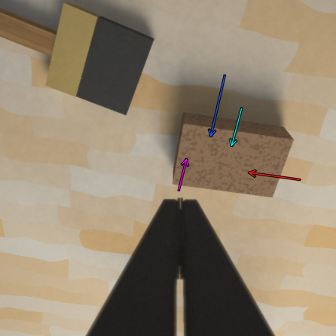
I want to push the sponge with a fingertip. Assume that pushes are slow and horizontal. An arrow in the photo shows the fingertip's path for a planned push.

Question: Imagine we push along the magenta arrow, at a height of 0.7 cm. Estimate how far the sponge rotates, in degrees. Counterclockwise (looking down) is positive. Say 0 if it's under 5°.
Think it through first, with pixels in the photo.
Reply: The push goes from (178, 190) to (186, 159).
In the photo, it goes mostly up.
The center of mass is at (228, 155).
The push's line passes left of the center of mass.
Pushing up, left of the center of mass, turns it clockwise.
Answer: -21
